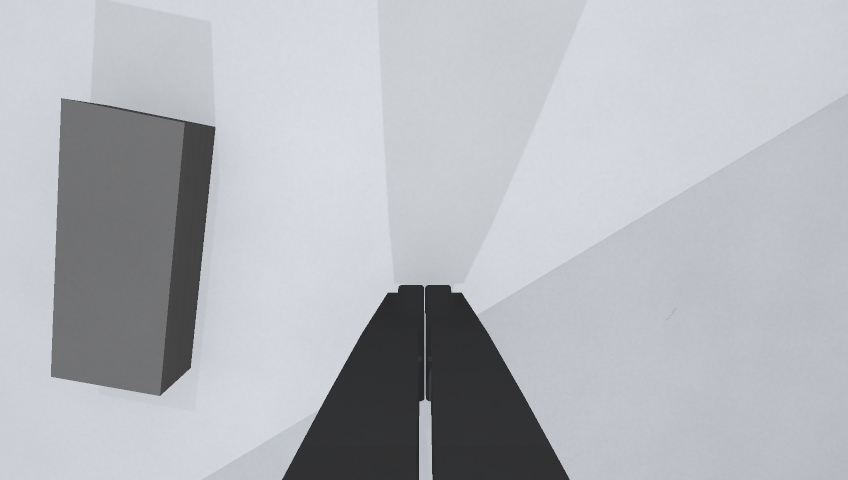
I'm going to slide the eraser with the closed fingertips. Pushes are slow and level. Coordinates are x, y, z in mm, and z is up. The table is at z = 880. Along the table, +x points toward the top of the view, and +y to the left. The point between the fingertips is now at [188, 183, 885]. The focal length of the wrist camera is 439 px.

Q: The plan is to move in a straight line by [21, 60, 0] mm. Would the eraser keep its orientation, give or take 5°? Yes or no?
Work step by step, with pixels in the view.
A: The push goes from [424, 304] to [110, 200].
In the view, it goes mostly left.
The center of mass is at [134, 250]. Projected to the push's height, it's at [138, 249].
The push's line passes above the center of mass.
Pushing left, above the center of mass, turns it counterclockwise.
Answer: No

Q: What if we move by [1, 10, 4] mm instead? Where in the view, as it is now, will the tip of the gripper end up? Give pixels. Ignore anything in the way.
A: [373, 306]

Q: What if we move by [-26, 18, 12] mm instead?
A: [325, 458]
